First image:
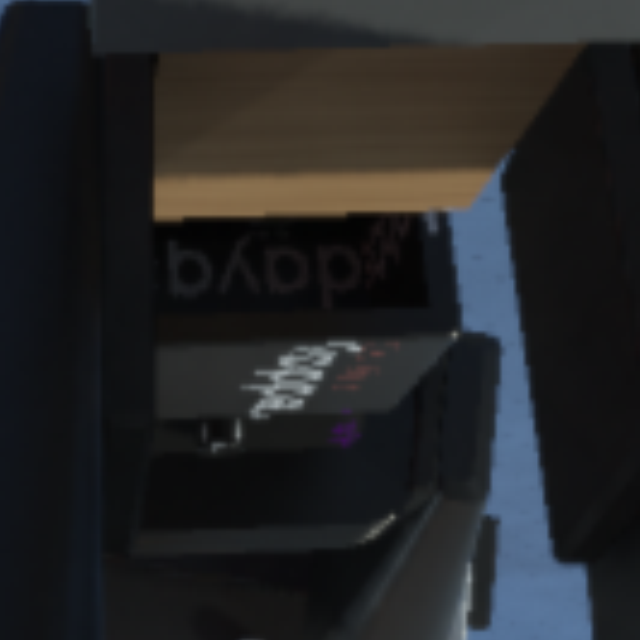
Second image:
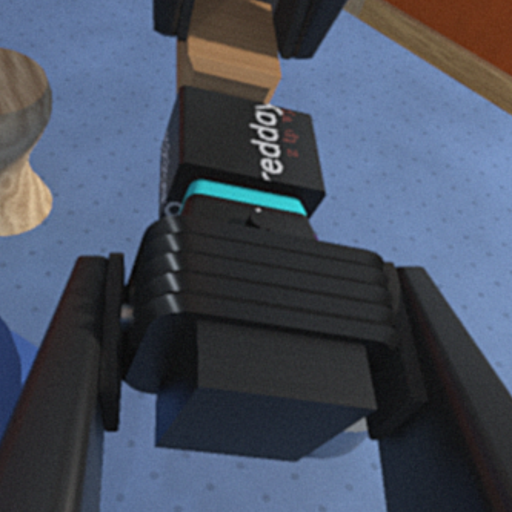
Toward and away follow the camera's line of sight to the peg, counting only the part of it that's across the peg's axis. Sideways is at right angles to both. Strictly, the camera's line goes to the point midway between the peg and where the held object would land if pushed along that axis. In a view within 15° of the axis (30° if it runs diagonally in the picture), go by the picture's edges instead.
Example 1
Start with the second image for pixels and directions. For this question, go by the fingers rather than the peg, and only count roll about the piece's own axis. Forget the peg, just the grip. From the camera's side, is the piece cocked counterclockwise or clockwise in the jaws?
clockwise
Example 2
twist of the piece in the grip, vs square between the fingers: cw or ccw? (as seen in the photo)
cw
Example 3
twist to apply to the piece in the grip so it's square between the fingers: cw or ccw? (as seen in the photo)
ccw
